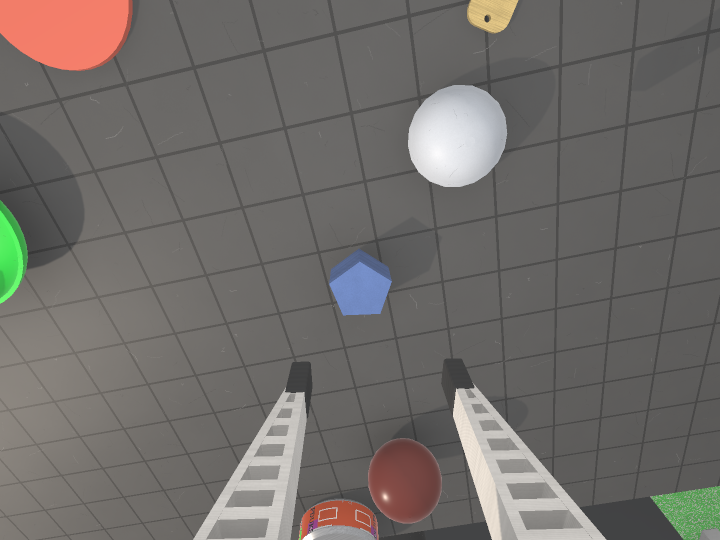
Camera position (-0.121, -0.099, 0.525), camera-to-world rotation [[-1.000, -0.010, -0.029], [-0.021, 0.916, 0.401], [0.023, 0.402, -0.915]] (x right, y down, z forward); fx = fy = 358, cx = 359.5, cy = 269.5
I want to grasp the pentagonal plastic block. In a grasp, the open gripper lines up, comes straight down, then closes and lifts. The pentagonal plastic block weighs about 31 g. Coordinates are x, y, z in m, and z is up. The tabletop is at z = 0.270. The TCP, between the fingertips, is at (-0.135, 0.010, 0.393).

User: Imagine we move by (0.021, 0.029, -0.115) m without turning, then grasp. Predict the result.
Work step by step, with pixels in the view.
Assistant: Open fingertips: (300, 305) and (376, 303)
Their height above the table: 0.008 m
Way in: a finger hits the pentagonal plastic block at (379, 308).
Answer: A finger hits the pentagonal plastic block on the way in.

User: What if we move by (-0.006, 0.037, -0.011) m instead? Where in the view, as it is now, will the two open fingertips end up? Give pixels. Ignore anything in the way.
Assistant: (327, 416) and (440, 414)

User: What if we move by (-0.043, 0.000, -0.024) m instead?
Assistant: (399, 344) and (513, 341)

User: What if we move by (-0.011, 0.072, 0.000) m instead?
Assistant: (336, 481) and (447, 478)

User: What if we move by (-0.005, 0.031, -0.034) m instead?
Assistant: (327, 378) and (430, 375)
